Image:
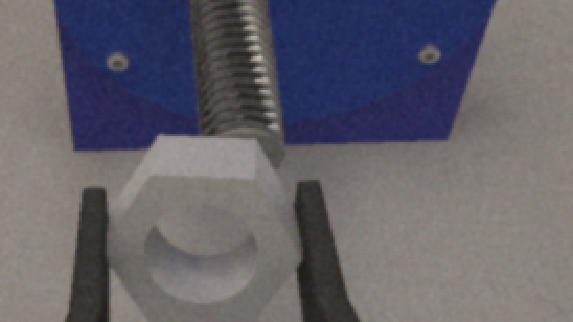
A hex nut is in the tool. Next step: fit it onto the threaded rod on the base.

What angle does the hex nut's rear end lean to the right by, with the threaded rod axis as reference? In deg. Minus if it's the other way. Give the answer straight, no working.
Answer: -4

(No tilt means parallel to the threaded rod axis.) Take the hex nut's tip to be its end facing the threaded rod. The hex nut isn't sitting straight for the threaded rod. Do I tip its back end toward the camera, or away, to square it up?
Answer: Away

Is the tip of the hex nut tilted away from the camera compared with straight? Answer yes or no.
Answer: yes

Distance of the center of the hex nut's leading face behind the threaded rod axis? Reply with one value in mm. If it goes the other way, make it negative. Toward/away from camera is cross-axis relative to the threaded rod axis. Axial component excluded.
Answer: -17

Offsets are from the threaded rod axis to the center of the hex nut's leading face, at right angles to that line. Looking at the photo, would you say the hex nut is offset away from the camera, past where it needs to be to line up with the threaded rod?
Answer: No

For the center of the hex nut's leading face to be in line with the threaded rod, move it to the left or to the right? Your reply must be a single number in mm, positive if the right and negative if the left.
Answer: 9
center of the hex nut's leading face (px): (205, 210)
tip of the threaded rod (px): (243, 158)
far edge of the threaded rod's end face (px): (245, 181)
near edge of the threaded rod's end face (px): (242, 133)
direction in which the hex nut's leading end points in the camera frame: [0.03, -0.44, 0.90]
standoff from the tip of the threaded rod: 24 mm
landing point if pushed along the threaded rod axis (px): (199, 114)
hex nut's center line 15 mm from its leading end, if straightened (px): (210, 276)
